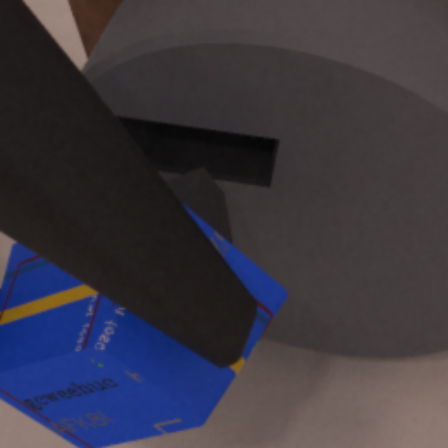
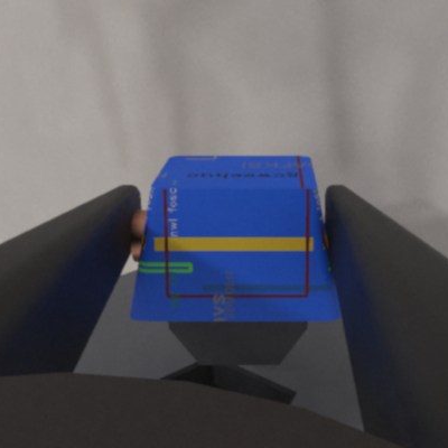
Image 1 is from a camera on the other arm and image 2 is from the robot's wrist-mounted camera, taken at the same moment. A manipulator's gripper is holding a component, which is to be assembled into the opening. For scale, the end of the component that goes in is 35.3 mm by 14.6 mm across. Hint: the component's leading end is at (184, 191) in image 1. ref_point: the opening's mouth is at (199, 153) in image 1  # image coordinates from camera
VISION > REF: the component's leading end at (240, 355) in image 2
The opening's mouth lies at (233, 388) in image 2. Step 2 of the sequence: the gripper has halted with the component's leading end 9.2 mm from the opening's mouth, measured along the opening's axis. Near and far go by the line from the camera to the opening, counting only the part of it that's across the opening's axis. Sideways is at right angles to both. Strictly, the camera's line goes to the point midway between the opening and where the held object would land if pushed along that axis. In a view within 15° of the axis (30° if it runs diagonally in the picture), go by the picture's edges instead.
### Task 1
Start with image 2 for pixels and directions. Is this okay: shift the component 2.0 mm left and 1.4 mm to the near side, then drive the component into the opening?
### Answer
No. Roll the component 35.7° clockwise, as seen from its back end. Then make that move, and slide it straight in.
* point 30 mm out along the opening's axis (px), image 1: (151, 261)
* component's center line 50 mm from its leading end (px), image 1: (94, 391)
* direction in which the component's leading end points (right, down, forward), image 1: [0.17, -0.73, 0.66]
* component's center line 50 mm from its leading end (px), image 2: (237, 180)
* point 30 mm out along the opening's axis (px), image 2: (231, 289)
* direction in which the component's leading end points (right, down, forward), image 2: [0.00, 0.96, 0.29]
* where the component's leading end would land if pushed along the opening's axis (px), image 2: (240, 384)
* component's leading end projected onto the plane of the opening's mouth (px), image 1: (198, 159)
